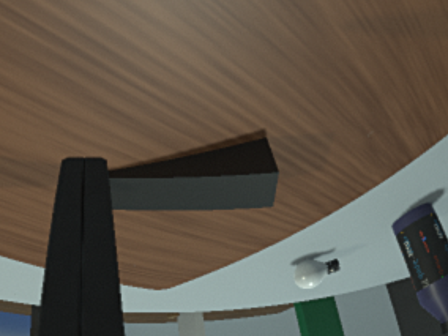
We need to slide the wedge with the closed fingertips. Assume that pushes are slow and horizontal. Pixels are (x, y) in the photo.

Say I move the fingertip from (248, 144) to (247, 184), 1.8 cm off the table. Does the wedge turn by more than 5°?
Yes.
